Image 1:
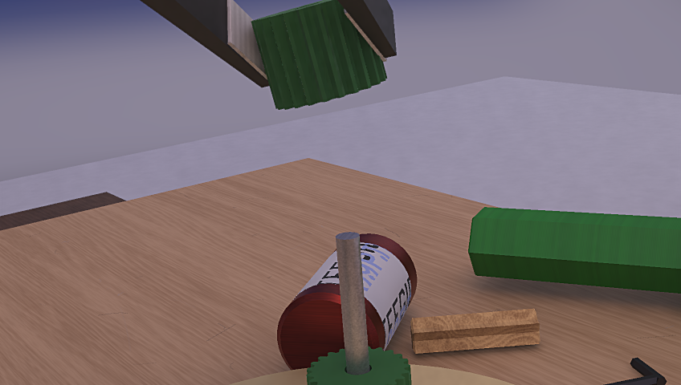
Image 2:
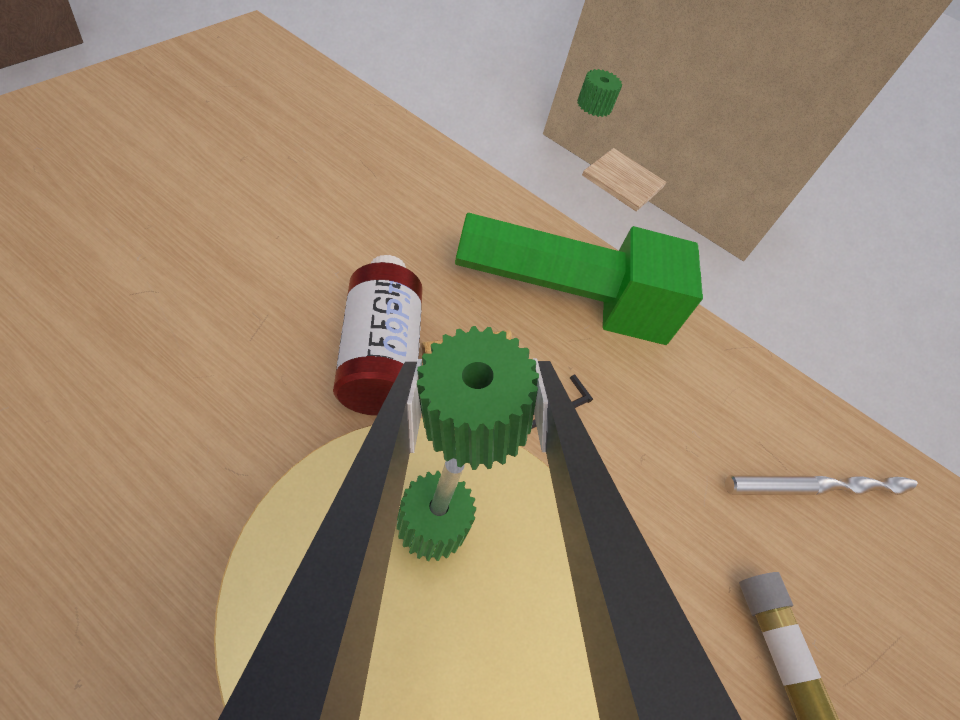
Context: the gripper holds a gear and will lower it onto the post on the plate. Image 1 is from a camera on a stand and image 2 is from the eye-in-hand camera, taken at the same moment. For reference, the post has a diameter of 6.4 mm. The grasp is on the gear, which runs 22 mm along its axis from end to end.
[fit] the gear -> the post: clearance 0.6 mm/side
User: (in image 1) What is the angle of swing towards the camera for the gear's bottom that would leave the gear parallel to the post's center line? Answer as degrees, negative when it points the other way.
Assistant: -3
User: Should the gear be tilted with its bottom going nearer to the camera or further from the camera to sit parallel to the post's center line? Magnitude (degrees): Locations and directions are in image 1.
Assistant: 3° further
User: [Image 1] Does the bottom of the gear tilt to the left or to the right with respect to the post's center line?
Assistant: right
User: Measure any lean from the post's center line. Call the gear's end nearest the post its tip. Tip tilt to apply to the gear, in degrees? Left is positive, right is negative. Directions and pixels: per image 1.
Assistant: +11°
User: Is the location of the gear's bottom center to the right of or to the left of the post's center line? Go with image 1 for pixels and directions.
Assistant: left
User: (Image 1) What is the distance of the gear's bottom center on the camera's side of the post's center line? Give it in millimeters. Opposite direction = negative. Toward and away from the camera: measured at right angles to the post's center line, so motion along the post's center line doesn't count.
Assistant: 4.3
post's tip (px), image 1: (347, 235)
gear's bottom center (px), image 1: (331, 93)
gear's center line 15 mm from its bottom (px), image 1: (315, 34)
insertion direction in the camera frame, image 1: [0.08, 0.96, 0.27]
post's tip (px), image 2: (454, 464)
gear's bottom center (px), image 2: (477, 419)
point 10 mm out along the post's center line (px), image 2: (459, 451)
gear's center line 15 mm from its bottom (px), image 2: (477, 390)
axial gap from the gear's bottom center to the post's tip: 39.1 mm
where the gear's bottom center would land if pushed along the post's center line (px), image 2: (455, 477)
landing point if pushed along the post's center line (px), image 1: (343, 241)
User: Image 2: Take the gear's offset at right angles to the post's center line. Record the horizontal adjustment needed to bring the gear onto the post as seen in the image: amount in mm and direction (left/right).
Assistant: 1.6 mm left
